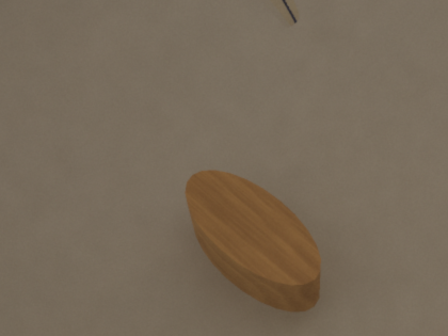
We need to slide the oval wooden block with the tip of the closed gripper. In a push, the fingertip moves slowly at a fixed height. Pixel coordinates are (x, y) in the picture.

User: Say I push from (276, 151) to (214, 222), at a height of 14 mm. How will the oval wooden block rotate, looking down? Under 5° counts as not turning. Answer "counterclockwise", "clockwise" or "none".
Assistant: counterclockwise
